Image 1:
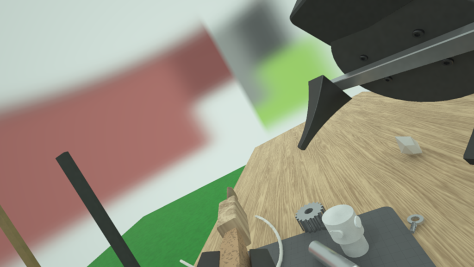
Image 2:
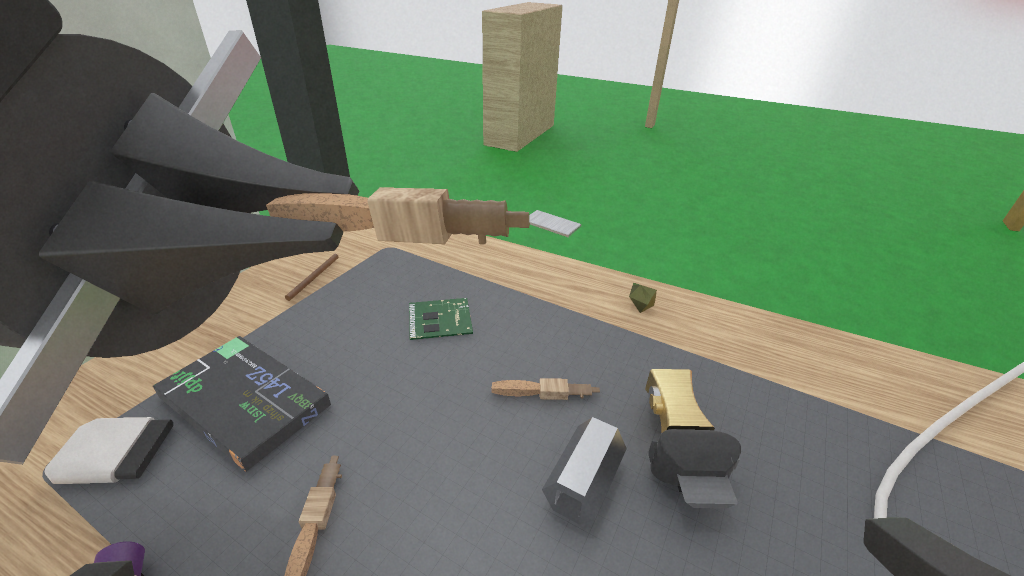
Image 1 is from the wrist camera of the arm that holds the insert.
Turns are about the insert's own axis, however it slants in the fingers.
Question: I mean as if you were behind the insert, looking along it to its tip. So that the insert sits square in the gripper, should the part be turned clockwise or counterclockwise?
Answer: Clockwise
